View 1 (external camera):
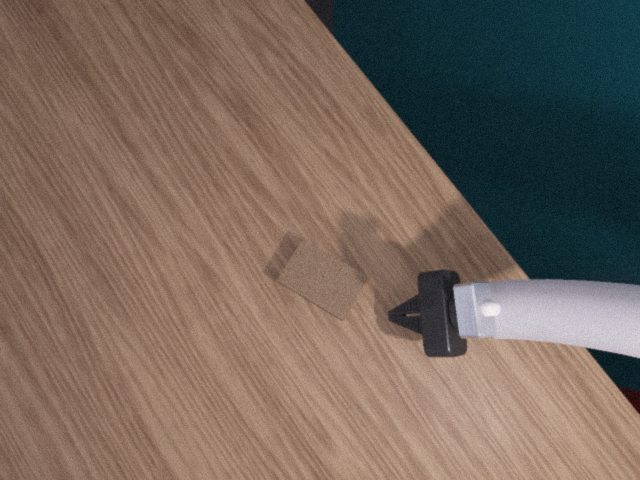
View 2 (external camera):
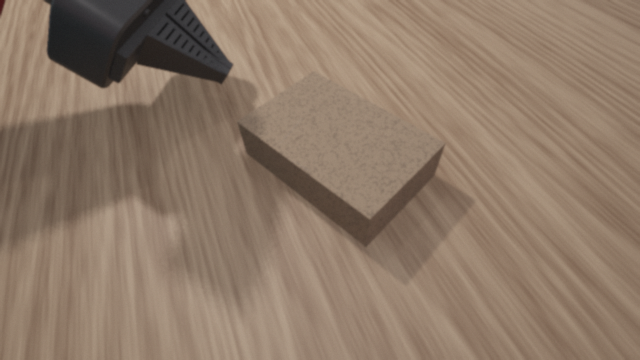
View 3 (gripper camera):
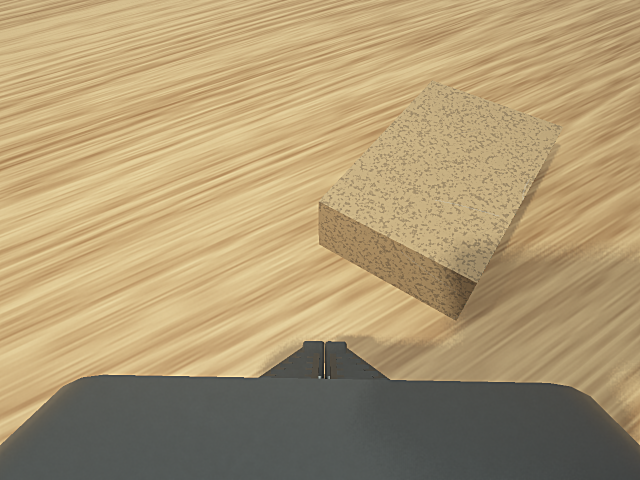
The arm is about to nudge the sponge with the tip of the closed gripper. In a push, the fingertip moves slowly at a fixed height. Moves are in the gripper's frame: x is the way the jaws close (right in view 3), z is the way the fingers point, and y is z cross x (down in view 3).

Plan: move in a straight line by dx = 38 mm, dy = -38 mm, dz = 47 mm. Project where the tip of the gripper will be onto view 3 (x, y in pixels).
(424, 209)

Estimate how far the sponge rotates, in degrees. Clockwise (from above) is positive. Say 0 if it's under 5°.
0
